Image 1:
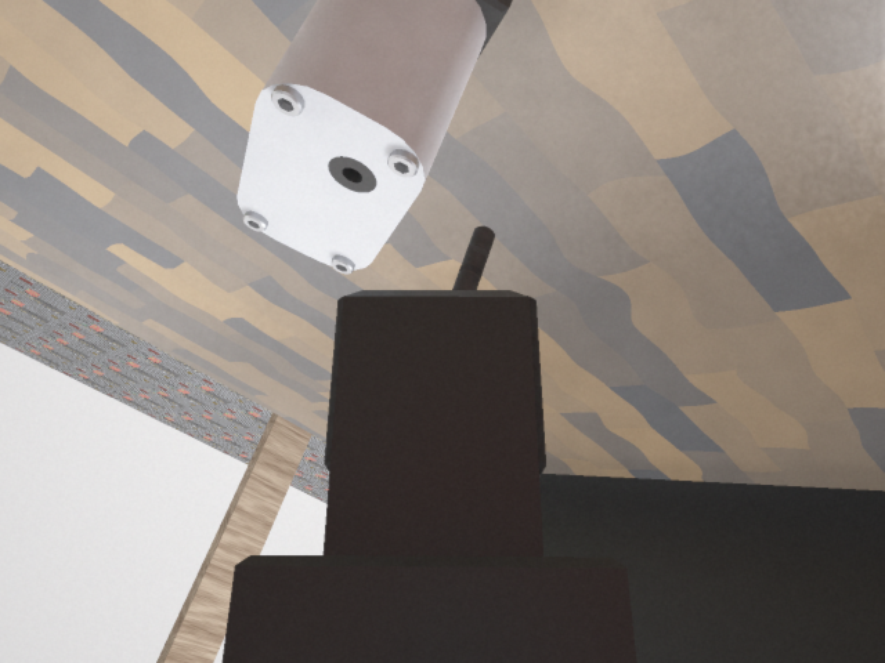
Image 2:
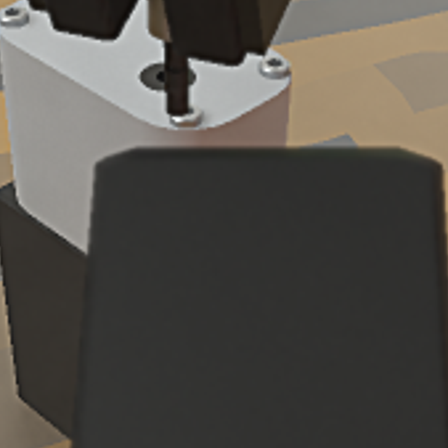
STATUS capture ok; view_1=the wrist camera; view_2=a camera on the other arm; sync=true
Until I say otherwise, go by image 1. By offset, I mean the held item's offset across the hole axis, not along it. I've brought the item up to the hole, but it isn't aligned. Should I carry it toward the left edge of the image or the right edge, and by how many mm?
The left edge, 24.8 mm
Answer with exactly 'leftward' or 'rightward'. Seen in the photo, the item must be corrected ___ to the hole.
leftward
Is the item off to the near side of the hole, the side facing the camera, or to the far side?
near
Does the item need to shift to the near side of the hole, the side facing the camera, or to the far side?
far
